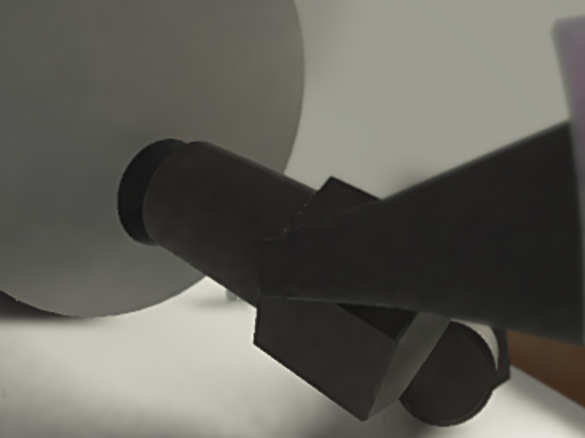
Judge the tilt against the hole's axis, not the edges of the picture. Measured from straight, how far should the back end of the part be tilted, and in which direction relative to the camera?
7°, toward the camera
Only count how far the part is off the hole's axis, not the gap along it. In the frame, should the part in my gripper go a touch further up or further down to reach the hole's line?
down
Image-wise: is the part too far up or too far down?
Too far up
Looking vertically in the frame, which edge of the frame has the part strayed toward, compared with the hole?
The top edge
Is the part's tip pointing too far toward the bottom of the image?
No
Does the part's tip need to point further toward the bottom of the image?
Yes
